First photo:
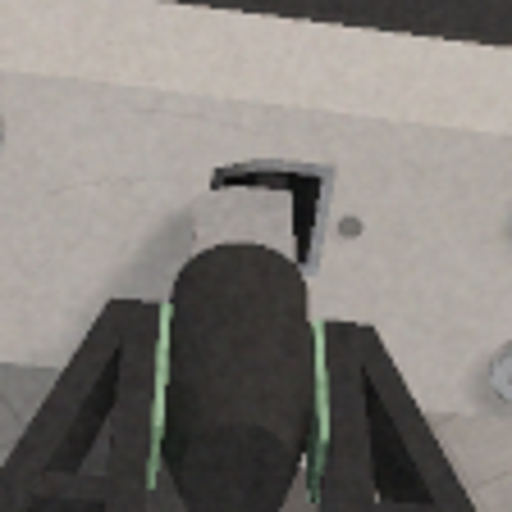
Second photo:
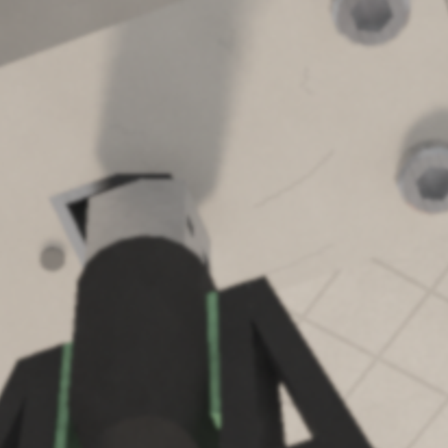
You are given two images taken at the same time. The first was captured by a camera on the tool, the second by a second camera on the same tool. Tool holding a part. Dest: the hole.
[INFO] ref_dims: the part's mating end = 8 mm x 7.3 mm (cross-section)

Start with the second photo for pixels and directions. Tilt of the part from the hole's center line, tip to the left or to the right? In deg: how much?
2° right

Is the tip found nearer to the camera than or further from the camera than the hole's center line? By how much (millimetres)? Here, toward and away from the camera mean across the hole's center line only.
1.4 mm nearer
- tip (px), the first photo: [238, 229]
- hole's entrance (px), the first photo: [267, 215]
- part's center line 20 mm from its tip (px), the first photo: [236, 373]
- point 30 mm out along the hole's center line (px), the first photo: [258, 440]
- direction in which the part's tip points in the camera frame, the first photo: [-0.07, -0.44, 0.89]
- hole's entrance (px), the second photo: [130, 230]
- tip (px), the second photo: [153, 222]
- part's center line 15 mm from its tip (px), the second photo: [152, 327]
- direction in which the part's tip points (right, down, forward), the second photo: [-0.07, -0.44, 0.89]
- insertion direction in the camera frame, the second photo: [-0.10, -0.43, 0.90]
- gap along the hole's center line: 1.5 mm
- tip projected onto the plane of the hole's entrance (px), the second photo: [152, 213]
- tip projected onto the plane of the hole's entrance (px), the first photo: [238, 219]

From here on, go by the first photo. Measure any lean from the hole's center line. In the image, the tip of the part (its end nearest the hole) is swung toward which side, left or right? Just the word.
left

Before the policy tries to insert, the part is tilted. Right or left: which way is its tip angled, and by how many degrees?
Left, 2 degrees
